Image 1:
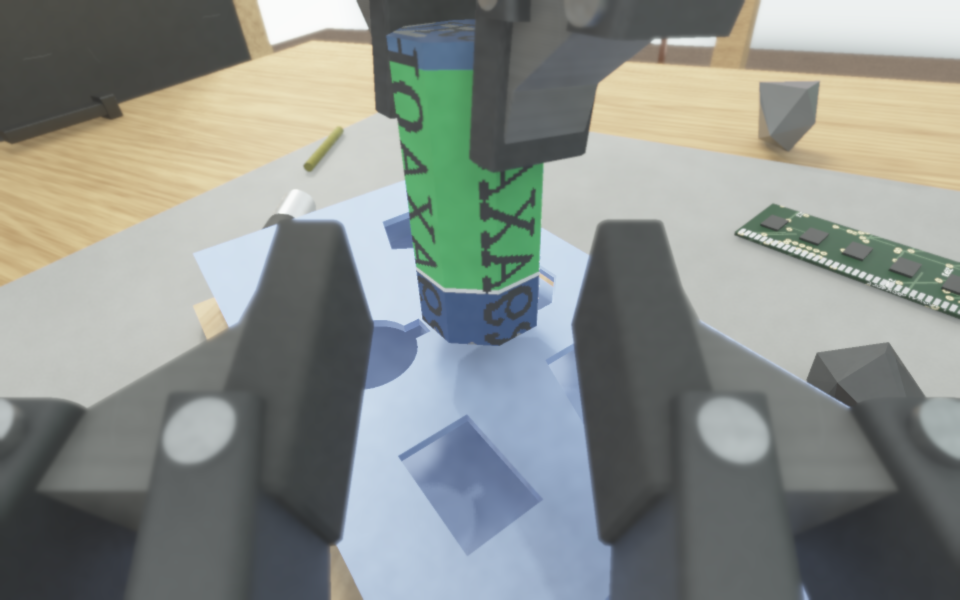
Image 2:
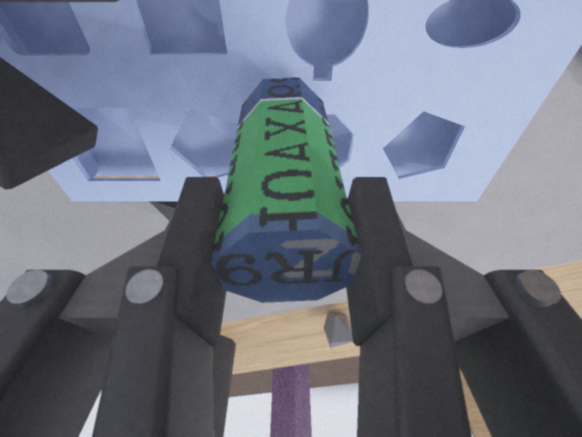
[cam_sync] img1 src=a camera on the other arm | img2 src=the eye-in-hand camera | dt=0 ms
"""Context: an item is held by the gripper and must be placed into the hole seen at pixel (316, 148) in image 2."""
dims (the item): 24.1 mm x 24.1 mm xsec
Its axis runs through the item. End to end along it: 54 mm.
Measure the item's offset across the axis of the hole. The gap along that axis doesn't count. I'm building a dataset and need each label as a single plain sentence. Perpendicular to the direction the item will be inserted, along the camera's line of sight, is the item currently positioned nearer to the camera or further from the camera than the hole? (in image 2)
It is positioned nearer to the camera.
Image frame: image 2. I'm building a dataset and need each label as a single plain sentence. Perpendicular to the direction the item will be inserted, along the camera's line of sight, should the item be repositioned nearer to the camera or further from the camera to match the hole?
It should be repositioned further from the camera.
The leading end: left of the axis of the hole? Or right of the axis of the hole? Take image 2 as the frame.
left
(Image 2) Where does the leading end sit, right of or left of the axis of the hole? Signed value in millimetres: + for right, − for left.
-10.7
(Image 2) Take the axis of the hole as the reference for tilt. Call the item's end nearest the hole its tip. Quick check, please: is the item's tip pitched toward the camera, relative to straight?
Yes
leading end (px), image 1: (481,308)
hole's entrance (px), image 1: (503,285)
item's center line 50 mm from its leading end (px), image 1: (471,55)
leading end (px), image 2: (283,119)
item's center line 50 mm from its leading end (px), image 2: (286,256)
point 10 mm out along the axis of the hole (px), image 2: (318,163)
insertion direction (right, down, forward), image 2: [0.00, -0.71, 0.70]
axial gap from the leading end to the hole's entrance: 7.9 mm
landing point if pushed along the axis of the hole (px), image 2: (283,108)
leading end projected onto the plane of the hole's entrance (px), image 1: (483,335)
